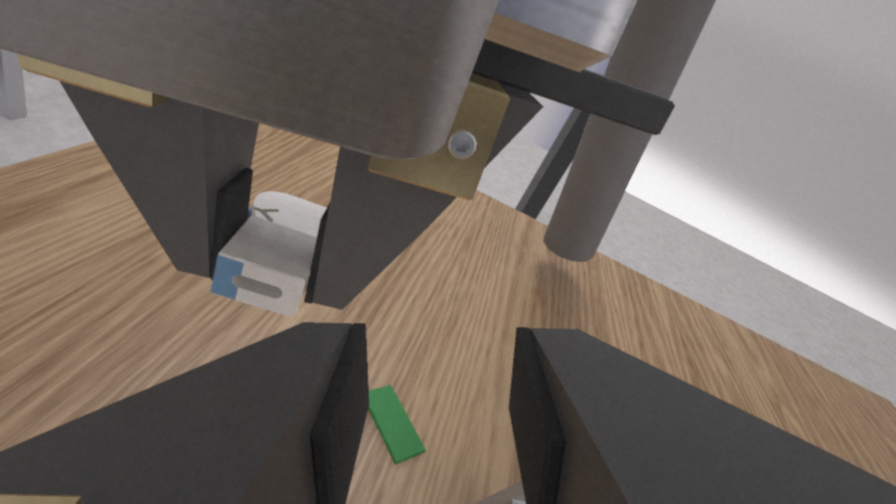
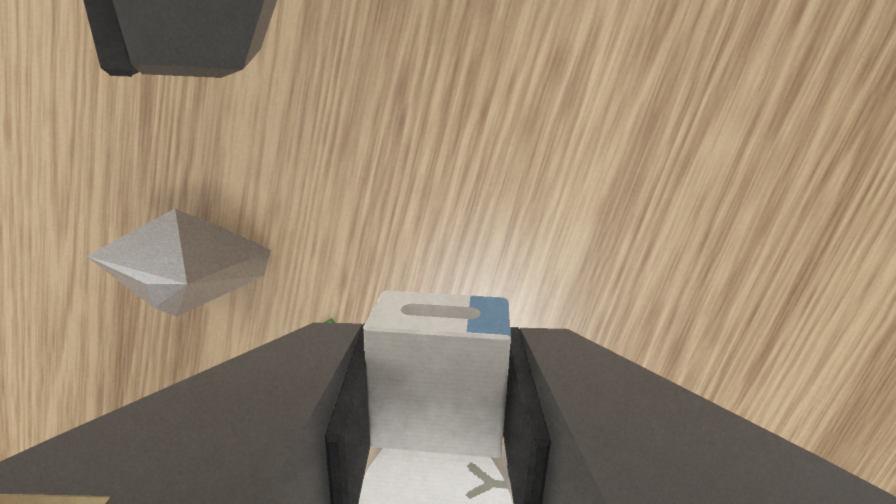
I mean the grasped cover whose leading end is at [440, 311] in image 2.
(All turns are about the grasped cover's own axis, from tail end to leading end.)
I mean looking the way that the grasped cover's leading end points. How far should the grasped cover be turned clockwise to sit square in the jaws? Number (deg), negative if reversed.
5
